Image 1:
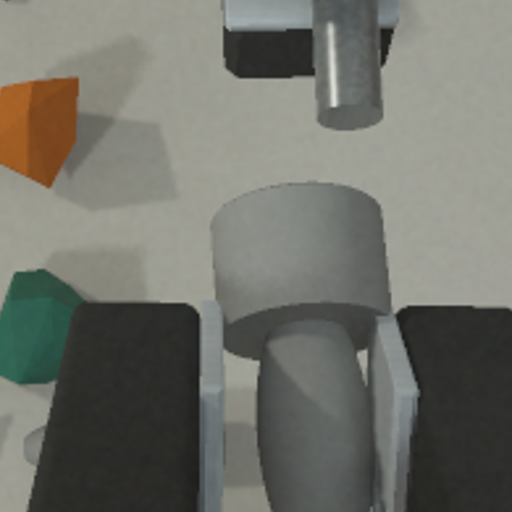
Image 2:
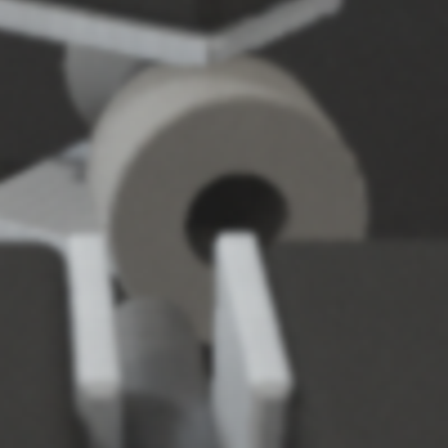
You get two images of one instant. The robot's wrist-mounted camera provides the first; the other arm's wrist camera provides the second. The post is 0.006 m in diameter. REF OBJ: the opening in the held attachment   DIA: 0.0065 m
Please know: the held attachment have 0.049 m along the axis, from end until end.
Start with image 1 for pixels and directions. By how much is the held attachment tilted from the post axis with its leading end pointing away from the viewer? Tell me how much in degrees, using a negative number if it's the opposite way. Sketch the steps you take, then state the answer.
If it were straight, the held attachment would be seen about 70° from end-on
It's seen about 66° from end-on
Its tail end leans 70 - 66 = 4° toward the viewer, so its leading end points away from the viewer
So: 4
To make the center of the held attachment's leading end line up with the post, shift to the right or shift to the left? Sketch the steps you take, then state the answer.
Leading end at (295, 217), post at (349, 117)
Gap along the axis ≈ 7.4 mm
Pushed straight on, it lands at (292, 143)
Its miss has a component of 58.1 px to the left
Scale that way ≈ 10.98 px/mm
Offset = 58.1 / 10.98 = 5.3 mm
So: right
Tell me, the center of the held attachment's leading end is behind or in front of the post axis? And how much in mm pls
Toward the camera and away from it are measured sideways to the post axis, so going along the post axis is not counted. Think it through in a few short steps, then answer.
Image 1: leading end at (295, 217), post at (349, 117)
Image 2: leading end at (237, 223), post at (147, 344)
Let g be the gap along the axis, d the offset away from image 1's camera, and s the offset to the right in image 1
s ≈ -5.3 mm
In image 1 it looks 8.8 mm out along the axis: 0.92 g + 0.39 d + 0.01 s = 8.8
In image 2 it looks 6.3 mm across the axis (right is positive): 0.97 d - 0.23 s = 6.3
Solving: g = 7.4 mm, d = 5.2 mm
So: 5.2 mm behind
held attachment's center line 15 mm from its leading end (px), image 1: (309, 371)
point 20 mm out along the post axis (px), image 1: (360, 331)
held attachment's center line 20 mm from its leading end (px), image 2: (189, 135)
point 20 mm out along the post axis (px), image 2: (131, 228)
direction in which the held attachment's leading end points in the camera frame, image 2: [0.08, 0.34, -0.94]
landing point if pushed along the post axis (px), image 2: (248, 266)
